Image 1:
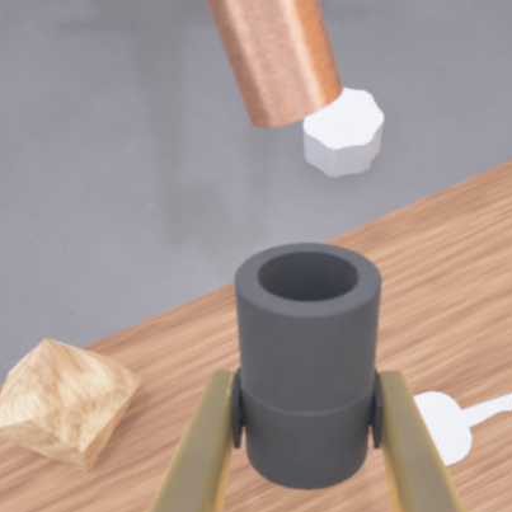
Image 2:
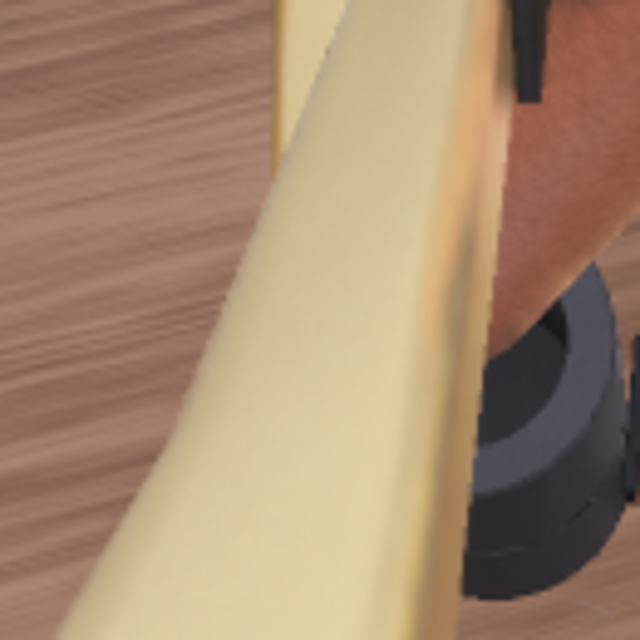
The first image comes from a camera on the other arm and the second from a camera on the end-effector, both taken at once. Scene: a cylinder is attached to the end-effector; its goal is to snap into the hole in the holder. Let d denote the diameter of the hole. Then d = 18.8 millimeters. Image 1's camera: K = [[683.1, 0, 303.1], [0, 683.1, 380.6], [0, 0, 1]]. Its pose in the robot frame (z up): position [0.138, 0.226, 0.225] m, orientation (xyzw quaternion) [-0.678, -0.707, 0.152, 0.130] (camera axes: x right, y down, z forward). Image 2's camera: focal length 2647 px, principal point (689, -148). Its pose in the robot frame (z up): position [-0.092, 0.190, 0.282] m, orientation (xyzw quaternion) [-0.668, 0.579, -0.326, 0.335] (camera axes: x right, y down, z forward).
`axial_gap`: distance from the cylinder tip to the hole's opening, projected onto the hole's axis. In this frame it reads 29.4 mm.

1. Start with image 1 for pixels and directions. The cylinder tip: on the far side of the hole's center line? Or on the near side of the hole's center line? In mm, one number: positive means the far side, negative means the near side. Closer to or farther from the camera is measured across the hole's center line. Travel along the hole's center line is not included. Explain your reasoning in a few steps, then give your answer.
Image 1: tip at (296, 105), hole at (308, 275)
Image 2: tip at (446, 265), hole at (460, 342)
Let g be the gap along the axis, d the offset away from image 1's camera, and s the offset to the right in image 1
s ≈ -2.0 mm
In image 1 it looks 26.9 mm out along the axis: 0.87 g + 0.49 d = 26.9
In image 2 it looks 5.8 mm out along the axis: 0.3 g - 0.87 d + 0.38 s = 5.8
Solving: g = 29.4 mm, d = 2.6 mm
Final answer: 2.6
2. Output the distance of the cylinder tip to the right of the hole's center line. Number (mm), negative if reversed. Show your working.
Tip at (296, 105), hole at (308, 275)
Gap along the axis ≈ 29.4 mm
Pushed straight in, it lands at (297, 268)
Its miss has a component of 10.8 px left
Scale that way ≈ 5.4 px/mm
Offset = 10.8 / 5.4 = 2.0 mm
Final answer: -2.0
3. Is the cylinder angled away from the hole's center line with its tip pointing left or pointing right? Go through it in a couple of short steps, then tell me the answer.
Tip at (296, 105)
10 mm back along its center line: (275, 40)
If it were straight, that would be at (296, 36)
The difference has a component of 21.0 px left
At about 6.61 px/mm, that's 21.0 / 6.61 = 3.2 mm
Its tail end leans asin(3.2 / 10) = 19° that way, so its tip points right
Final answer: right
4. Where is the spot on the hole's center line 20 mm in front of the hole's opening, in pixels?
(309, 168)
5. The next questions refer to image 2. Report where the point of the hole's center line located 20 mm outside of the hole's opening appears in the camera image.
(436, 269)
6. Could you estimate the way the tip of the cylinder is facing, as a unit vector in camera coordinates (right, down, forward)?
[-0.30, 0.42, 0.86]
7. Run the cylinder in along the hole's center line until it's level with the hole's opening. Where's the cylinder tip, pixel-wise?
(479, 372)
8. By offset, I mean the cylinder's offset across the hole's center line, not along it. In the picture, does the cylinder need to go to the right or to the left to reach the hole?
It needs to go to the left.
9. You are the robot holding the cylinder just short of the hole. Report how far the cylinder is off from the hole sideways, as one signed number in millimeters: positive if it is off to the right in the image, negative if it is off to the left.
+0.8 mm
